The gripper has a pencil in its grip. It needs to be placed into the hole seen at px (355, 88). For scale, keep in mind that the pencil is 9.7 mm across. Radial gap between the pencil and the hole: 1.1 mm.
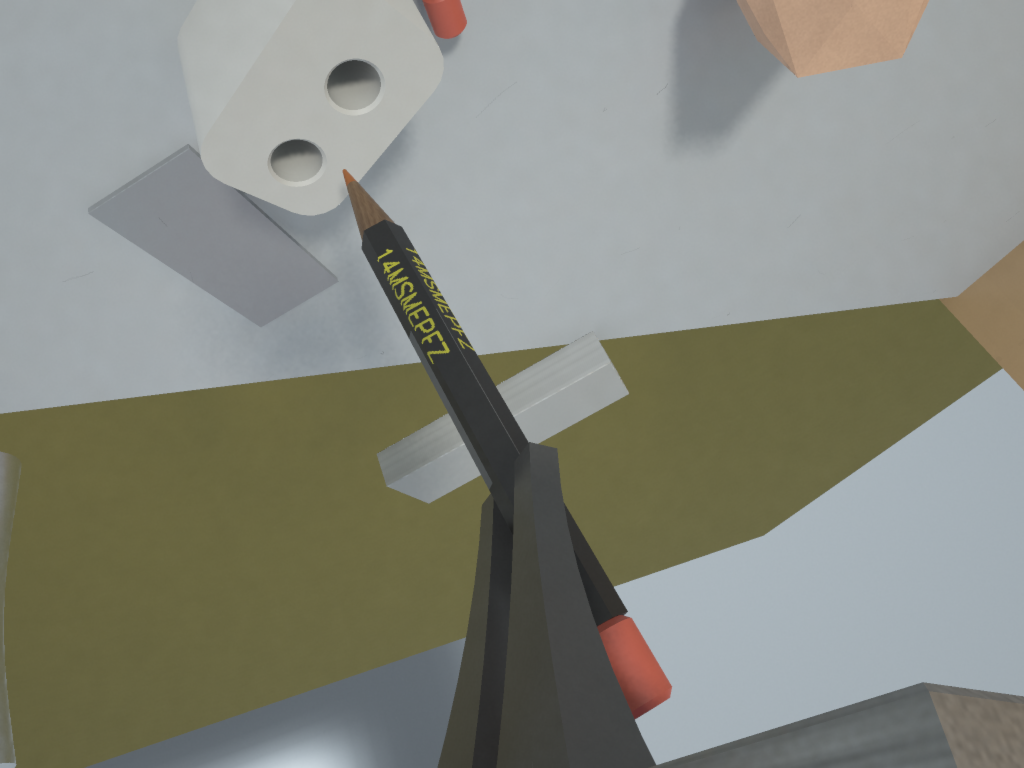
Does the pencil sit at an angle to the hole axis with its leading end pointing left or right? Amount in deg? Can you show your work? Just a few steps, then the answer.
Leading end at [344, 170]
50 mm back along its center line: [433, 330]
If it were straight, that would be at [408, 340]
The difference has a component of 27.2 px right
At about 5.31 px/mm, that's 27.2 / 5.31 = 5.1 mm
Its tail end leans asin(5.1 / 50) = 6° that way, so its leading end points left
=> 6 deg left
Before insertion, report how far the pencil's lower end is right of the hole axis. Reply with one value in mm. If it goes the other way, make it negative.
-9.1
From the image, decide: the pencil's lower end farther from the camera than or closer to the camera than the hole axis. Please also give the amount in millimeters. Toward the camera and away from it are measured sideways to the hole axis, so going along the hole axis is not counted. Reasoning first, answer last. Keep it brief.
Leading end at [344, 170], hole at [355, 88]
Gap along the axis ≈ 10.8 mm
Pushed straight in, it lands at [333, 141]
Its miss has a component of 42.9 px farther from the camera
Scale that way ≈ 3.94 px/mm
Offset = 42.9 / 3.94 = 10.9 mm
=> 10.9 mm farther
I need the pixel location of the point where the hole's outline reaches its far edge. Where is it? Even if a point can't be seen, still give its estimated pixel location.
[363, 110]
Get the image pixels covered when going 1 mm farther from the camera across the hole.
4.2
